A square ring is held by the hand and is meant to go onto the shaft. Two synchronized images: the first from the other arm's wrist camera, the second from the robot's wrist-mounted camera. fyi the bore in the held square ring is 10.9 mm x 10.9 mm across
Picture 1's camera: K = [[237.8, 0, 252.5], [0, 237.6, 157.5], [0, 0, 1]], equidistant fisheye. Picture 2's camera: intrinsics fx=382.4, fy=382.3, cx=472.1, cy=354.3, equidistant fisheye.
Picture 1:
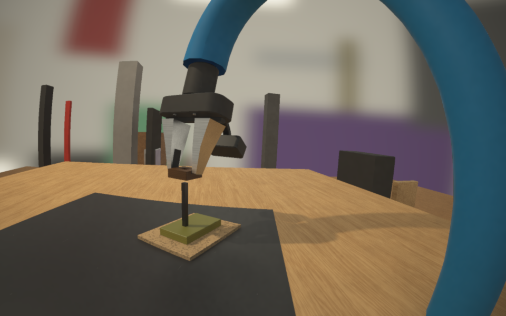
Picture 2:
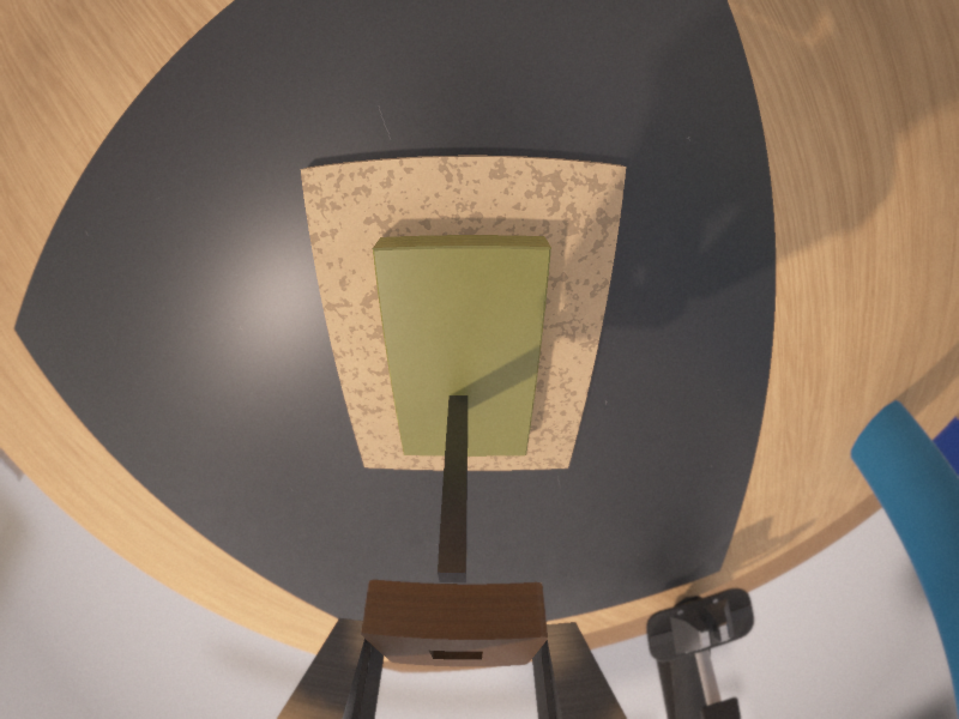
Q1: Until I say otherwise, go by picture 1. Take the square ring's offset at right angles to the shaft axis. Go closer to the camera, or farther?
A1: Farther.

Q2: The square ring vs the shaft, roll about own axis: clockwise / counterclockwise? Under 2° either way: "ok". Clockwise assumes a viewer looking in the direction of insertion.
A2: ok
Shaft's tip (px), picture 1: [184, 182]
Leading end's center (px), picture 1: [185, 177]
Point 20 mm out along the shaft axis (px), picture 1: [184, 167]
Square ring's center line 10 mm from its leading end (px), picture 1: [185, 169]
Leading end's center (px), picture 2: [457, 608]
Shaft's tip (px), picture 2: [452, 577]
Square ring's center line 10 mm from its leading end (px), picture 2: [456, 649]
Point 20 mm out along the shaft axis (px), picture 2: [449, 658]
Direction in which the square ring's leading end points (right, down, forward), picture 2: [0.00, -0.57, 0.82]
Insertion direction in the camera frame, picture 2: [0.00, -0.57, 0.82]
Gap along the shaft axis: 7.5 mm
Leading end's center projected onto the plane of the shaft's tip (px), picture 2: [458, 579]
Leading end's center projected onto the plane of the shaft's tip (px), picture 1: [184, 182]
